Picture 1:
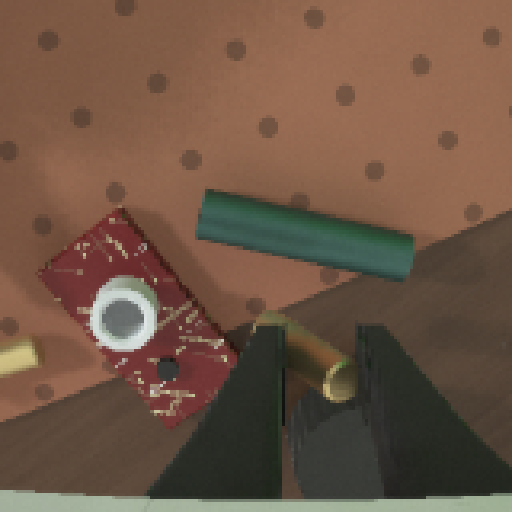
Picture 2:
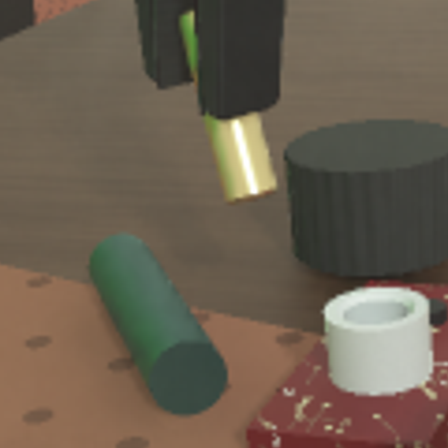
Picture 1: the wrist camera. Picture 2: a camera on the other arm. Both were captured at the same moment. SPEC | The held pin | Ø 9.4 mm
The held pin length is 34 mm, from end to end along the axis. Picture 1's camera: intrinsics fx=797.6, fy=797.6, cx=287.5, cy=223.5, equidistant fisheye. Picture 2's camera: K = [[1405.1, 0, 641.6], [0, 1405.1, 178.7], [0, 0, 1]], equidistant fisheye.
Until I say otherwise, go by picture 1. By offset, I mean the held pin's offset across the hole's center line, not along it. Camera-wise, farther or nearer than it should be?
Nearer
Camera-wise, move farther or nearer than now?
Farther
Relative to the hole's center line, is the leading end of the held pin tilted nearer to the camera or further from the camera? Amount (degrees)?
0°
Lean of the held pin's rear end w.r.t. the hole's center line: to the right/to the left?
Right
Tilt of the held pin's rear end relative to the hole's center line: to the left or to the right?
Right
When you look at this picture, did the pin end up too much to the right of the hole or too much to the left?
right
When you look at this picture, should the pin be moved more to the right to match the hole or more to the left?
left
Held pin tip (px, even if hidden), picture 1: [268, 328]
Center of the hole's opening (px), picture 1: [122, 320]
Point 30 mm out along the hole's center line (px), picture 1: [110, 367]
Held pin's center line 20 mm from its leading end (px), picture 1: [310, 358]
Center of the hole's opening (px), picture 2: [376, 308]
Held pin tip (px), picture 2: [253, 199]
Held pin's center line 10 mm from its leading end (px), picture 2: [237, 143]
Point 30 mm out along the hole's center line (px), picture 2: [361, 121]
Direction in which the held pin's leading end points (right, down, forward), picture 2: [0.27, 0.96, 0.03]
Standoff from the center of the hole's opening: 0.93 cm
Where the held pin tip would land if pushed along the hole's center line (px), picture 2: [258, 249]
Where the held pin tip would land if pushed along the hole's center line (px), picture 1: [265, 315]
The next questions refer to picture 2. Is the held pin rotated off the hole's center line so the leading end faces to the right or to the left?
Right
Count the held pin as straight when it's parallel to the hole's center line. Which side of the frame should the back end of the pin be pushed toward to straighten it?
Right
